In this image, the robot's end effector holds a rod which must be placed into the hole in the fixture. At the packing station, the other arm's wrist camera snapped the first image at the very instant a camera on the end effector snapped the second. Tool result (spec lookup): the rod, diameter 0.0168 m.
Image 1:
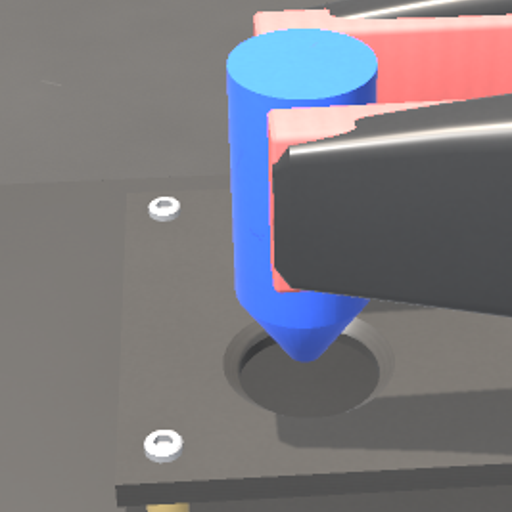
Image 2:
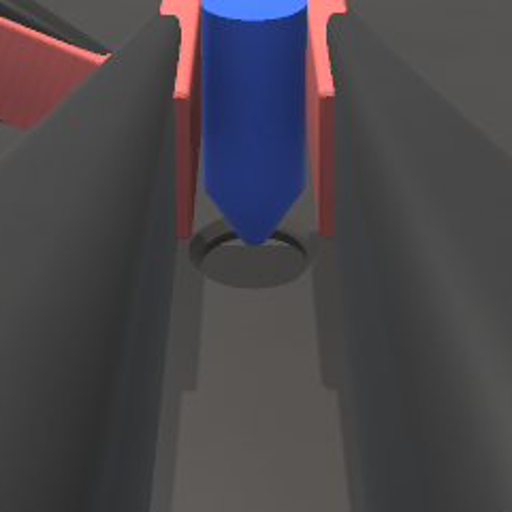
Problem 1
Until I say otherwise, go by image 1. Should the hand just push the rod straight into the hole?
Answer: Yes. It's lined up and straight, so push it straight in.
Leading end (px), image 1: [305, 351]
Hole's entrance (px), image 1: [309, 360]
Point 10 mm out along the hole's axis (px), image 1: [308, 296]
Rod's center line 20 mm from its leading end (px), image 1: [303, 218]
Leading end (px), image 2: [254, 238]
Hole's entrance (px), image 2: [254, 248]
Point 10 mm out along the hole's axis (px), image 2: [253, 192]
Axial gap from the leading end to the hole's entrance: 1.5 mm
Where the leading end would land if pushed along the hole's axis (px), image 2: [254, 247]
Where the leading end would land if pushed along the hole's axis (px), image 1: [305, 360]
